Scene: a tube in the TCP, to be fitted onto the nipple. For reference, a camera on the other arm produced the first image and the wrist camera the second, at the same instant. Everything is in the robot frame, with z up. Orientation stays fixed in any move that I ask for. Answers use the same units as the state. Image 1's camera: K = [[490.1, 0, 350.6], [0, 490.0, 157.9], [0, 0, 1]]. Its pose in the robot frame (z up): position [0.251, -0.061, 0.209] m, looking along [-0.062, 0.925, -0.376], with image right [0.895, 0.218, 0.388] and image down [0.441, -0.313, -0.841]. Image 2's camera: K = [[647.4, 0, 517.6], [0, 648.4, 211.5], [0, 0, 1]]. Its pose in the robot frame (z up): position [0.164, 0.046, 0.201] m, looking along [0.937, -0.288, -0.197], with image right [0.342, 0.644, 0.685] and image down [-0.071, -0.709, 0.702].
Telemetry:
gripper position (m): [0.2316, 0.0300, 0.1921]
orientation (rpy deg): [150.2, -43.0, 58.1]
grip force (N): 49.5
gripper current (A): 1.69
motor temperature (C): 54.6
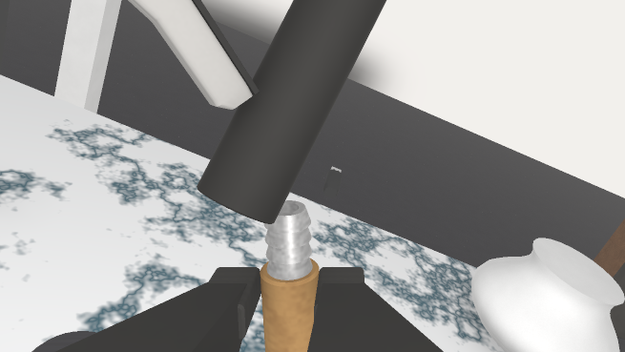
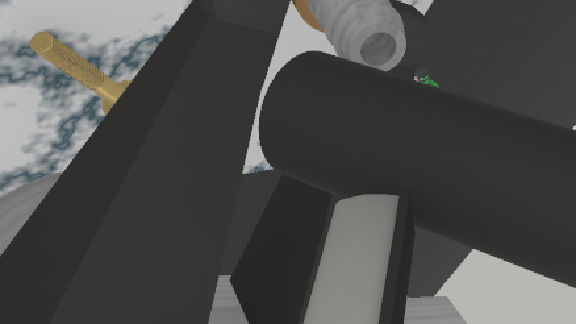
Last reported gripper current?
1.69 A
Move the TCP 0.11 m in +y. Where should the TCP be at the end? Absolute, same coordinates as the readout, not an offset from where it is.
[0.2316, 0.1400, 0.1921]
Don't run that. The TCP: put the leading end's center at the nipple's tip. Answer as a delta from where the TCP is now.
[0.0074, 0.0103, -0.0016]
